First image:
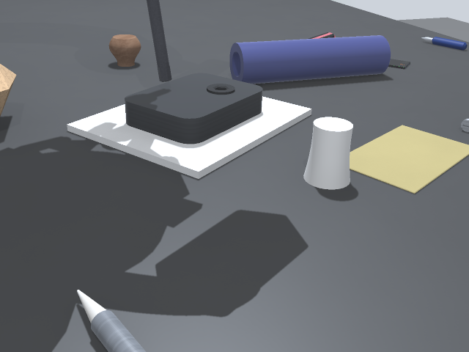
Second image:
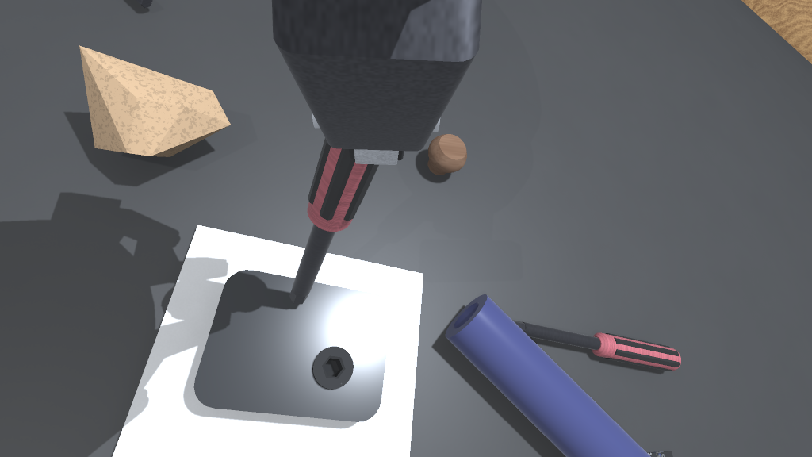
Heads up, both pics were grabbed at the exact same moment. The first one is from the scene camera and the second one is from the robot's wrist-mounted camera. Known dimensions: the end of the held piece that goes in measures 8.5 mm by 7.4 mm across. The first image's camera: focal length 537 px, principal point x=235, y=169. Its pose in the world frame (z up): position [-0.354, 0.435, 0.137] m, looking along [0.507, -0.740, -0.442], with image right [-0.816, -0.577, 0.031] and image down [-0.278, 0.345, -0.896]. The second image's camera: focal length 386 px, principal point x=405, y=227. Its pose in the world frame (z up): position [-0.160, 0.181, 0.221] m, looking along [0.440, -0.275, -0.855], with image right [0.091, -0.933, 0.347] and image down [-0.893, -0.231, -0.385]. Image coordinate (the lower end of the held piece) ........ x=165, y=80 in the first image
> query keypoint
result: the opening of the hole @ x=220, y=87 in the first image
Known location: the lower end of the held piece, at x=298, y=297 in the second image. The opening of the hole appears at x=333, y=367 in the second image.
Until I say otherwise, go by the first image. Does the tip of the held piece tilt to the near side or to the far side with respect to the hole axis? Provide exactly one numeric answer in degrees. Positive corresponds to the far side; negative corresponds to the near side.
-7
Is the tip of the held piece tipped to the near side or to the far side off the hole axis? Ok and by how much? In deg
7 deg to the near side
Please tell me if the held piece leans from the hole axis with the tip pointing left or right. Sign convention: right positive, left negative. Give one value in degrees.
8
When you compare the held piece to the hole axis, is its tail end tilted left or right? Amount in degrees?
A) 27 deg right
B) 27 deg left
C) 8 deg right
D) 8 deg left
D
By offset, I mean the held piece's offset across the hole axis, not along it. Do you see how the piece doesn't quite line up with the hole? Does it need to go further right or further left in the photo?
It needs to go further right.
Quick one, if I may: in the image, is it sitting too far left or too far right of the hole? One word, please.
left
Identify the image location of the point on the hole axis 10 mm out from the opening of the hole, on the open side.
x=221, y=73
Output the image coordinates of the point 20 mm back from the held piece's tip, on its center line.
x=161, y=51
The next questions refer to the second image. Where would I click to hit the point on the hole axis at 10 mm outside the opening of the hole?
x=337, y=365
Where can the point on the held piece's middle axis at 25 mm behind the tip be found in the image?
x=306, y=274
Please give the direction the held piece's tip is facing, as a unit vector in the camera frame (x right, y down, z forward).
[-0.37, 0.54, 0.76]
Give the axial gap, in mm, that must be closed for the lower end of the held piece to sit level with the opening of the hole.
4.6 mm
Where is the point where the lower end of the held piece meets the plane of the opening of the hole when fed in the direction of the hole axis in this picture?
x=297, y=299
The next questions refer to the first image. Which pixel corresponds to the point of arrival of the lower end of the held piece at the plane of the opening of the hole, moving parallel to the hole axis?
x=166, y=87
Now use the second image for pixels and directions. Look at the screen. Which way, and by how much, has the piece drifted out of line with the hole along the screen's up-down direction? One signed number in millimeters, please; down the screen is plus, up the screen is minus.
-31.5 mm
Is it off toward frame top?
Yes
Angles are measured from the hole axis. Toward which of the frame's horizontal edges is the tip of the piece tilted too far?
Toward the bottom edge
